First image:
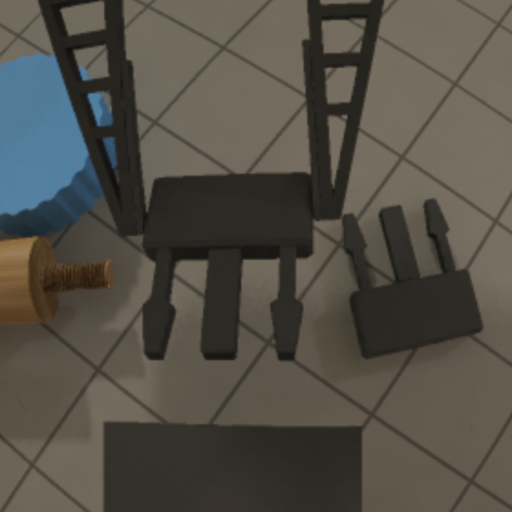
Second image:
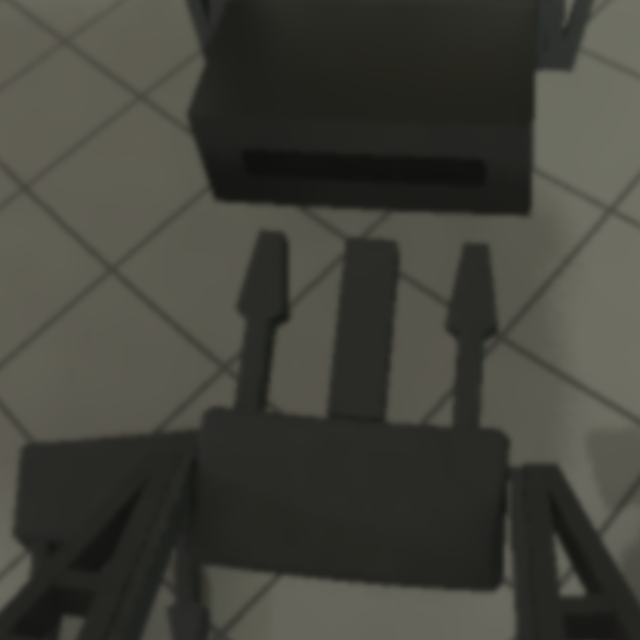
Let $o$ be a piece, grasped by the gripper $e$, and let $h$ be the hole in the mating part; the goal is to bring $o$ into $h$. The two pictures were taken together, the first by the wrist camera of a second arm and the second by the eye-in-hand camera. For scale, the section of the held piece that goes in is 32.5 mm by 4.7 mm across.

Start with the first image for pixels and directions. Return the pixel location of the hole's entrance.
[235, 425]
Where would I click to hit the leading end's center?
[218, 356]
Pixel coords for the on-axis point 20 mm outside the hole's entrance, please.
[237, 322]
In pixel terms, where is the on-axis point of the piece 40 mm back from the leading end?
[232, 189]
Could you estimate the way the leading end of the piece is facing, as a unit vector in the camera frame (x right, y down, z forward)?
[0.00, 0.88, -0.47]
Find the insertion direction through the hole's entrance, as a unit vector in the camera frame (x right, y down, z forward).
[0.00, 0.98, -0.22]
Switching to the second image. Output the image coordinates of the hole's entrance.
[362, 168]
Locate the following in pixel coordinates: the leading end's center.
[373, 243]
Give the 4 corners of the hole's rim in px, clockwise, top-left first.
[239, 148], [485, 158], [485, 186], [247, 176]
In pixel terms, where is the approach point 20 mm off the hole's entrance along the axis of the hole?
[340, 290]
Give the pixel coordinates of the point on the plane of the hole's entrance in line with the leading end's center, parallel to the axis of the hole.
[386, 165]
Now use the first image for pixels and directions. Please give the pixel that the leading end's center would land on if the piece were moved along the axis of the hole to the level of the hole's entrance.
[217, 425]
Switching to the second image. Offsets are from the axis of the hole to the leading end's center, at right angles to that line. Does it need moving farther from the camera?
Yes.
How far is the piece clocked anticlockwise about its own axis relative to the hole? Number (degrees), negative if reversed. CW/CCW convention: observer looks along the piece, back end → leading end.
-2
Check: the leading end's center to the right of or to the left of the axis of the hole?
Right
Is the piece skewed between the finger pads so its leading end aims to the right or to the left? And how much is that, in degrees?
Right, 3°
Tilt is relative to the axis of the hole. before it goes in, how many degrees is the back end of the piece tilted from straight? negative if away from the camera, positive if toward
-15°
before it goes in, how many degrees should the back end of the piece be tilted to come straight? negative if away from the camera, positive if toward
+15°
